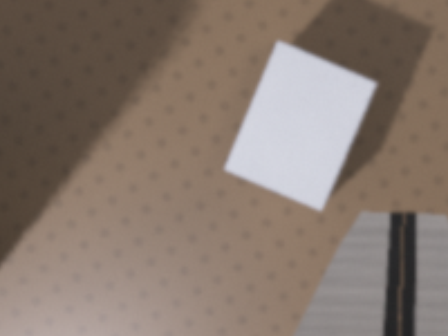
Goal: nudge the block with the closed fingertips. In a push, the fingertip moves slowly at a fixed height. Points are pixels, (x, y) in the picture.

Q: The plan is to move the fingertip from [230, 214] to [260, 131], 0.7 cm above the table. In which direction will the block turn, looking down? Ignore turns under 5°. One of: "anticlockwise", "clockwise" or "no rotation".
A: clockwise
